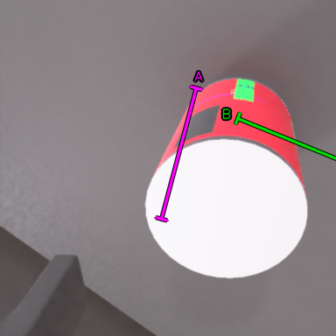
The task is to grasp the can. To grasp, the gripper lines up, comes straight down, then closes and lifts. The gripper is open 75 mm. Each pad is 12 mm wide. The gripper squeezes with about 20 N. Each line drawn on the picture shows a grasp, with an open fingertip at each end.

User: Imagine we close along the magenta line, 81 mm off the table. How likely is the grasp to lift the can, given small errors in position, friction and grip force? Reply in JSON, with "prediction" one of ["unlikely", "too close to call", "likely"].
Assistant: {"prediction": "unlikely"}
